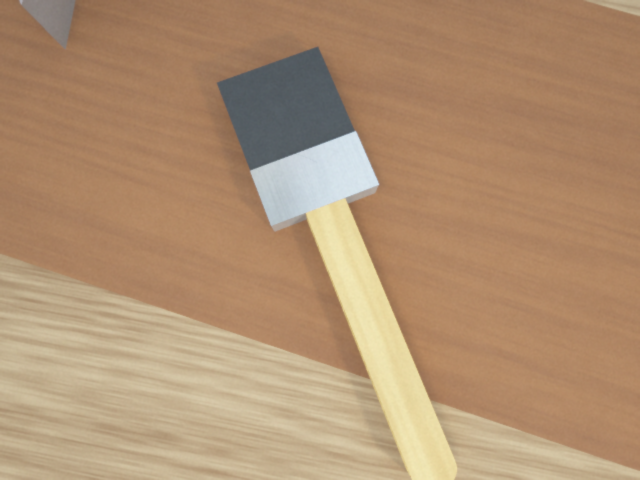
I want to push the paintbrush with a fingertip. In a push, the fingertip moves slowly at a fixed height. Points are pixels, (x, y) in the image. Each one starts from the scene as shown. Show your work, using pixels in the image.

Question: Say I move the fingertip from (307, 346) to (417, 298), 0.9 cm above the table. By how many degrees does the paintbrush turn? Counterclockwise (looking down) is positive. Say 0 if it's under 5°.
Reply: Center of mass: (327, 214)
Looking along the push, its line passes 4.8 cm right of the center of mass.
Pushing on the right turns it counterclockwise.
Answer: 24

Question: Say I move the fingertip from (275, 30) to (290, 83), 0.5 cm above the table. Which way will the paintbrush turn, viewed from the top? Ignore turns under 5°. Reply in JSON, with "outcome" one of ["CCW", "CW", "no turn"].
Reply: Center of mass: (327, 214)
Looking along the push, its line passes 0.1 cm right of the center of mass.
That leaves almost no lever to turn it.
Answer: {"outcome": "no turn"}

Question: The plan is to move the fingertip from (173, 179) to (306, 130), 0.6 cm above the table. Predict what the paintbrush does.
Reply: Center of mass: (327, 214)
Looking along the push, its line passes 4.0 cm left of the center of mass.
Pushing on the left turns it clockwise.
Answer: It slides, and turns clockwise by about 20° (seen from above).

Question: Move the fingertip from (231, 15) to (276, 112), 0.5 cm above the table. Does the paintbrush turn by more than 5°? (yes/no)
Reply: Center of mass: (327, 214)
Looking along the push, its line passes 0.1 cm right of the center of mass.
That leaves almost no lever to turn it.
Answer: no
